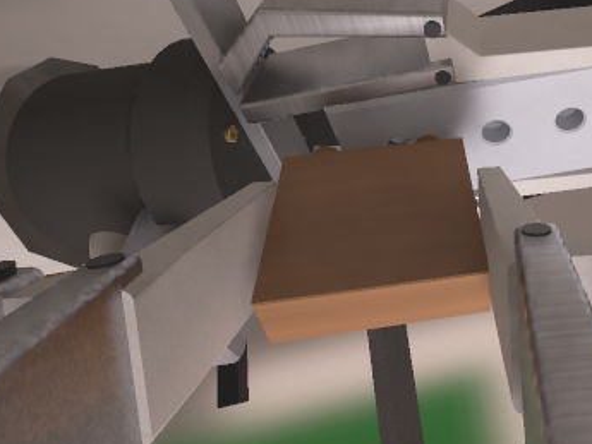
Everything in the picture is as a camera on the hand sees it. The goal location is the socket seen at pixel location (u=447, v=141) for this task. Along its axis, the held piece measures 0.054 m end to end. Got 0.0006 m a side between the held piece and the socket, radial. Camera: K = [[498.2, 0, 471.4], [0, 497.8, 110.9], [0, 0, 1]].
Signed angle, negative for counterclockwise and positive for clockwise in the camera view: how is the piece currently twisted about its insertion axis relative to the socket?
8°

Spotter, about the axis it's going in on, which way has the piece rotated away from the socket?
Clockwise

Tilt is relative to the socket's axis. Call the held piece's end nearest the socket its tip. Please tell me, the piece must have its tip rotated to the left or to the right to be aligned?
To the right.

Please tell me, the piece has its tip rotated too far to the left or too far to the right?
Too far to the left.

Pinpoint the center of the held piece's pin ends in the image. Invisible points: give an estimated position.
(378, 148)

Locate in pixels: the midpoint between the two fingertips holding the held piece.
(381, 218)

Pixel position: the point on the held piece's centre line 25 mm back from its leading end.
(378, 210)

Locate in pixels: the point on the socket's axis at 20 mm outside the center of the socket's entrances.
(450, 188)

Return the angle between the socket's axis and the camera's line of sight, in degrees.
41

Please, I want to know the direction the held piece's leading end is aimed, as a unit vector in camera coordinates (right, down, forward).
[-0.15, -0.59, 0.79]

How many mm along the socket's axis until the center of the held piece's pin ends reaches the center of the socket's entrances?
2.1 mm

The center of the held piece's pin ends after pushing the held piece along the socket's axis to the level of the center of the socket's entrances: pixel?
(378, 144)
